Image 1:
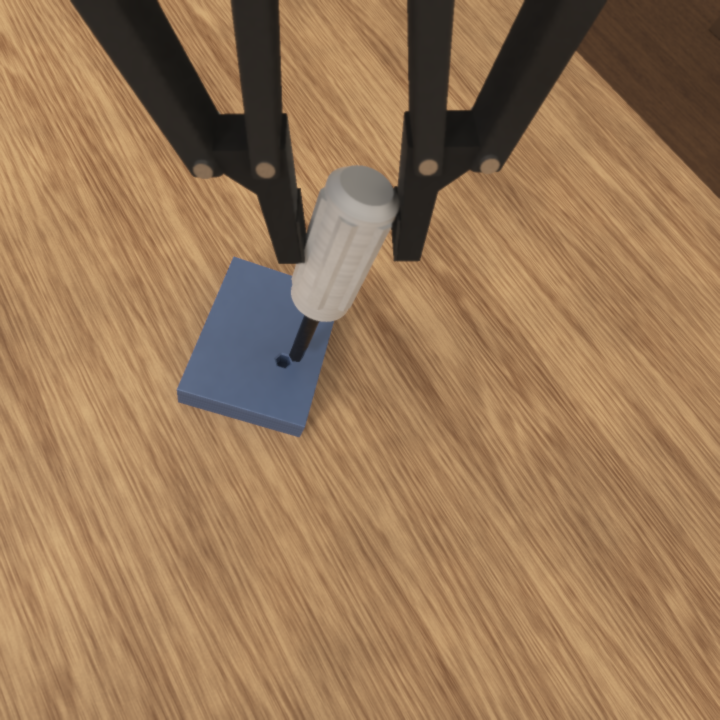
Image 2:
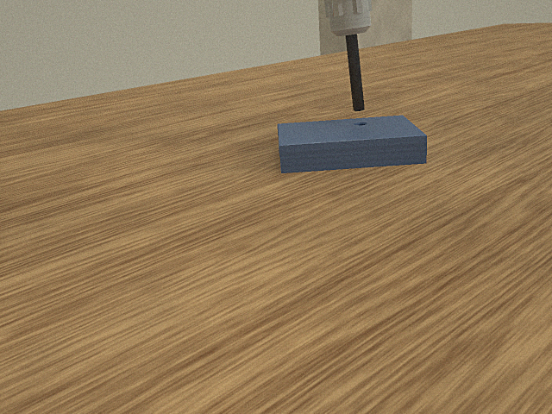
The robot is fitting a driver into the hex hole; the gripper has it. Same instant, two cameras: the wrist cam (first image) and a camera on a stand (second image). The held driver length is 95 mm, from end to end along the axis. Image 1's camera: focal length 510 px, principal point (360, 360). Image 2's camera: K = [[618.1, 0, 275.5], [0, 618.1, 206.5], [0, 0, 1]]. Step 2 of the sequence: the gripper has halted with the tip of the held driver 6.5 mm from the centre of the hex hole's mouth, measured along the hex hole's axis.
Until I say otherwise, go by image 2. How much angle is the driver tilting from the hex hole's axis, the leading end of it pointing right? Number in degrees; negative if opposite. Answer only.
+5

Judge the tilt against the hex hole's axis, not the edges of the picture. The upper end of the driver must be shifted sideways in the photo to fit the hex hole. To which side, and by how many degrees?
Right, 5°

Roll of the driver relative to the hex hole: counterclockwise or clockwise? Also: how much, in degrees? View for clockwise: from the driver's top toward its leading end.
13 degrees counterclockwise

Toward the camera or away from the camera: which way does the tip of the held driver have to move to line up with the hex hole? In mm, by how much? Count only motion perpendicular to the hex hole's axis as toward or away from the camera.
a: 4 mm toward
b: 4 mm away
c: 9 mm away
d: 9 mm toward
a

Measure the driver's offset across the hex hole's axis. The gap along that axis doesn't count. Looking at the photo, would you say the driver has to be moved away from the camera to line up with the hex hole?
No
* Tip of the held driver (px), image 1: (295, 356)
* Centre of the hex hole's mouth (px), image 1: (283, 360)
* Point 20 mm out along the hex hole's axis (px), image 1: (290, 338)
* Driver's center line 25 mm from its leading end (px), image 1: (309, 324)
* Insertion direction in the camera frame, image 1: [-0.26, 0.44, 0.86]
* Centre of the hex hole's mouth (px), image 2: (360, 123)
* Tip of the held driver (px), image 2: (359, 110)
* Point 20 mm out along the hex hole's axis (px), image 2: (360, 86)
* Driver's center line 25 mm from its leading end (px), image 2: (354, 63)
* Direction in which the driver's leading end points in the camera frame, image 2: [0.14, 0.95, 0.29]
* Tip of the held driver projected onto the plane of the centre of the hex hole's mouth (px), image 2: (359, 122)
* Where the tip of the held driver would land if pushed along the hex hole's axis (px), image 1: (293, 363)

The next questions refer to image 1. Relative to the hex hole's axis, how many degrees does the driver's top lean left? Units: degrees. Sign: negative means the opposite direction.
-2

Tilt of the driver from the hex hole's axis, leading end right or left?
Left
